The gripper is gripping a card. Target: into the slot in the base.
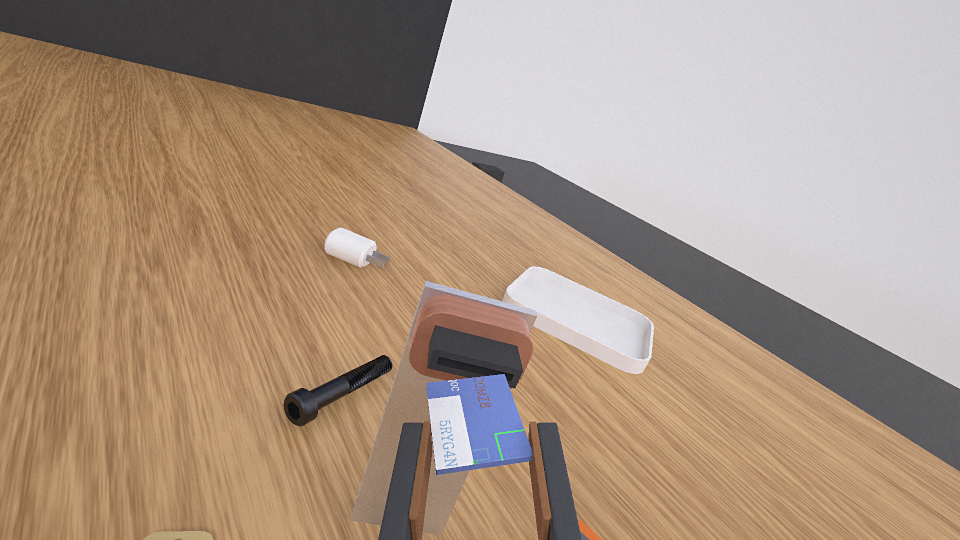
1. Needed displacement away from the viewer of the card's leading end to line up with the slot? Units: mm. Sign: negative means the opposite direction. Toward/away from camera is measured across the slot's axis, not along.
0
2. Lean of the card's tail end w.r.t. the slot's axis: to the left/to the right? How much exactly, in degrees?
7° right
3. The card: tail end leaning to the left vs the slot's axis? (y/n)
no
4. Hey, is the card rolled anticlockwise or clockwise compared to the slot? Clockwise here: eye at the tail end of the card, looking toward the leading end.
anticlockwise
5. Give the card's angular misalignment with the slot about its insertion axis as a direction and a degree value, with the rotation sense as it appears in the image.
anticlockwise 19 deg
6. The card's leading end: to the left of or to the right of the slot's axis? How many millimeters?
3 mm left
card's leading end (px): (465, 380)
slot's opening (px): (475, 369)
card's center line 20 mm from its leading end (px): (477, 429)
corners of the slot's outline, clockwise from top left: (438, 356), (514, 374), (510, 381), (436, 364)
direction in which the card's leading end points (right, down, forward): [-0.18, -0.43, 0.89]
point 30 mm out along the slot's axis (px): (481, 441)
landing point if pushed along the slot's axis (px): (465, 371)
